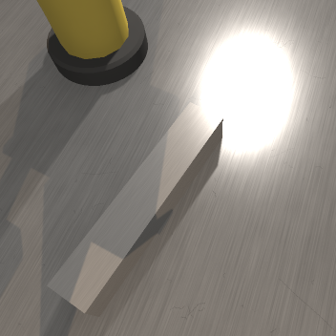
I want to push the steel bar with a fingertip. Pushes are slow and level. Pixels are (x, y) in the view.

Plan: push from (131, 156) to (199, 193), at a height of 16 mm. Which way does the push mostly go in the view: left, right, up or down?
right

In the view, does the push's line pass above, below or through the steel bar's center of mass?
Above it

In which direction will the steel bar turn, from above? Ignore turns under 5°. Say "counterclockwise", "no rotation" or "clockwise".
clockwise
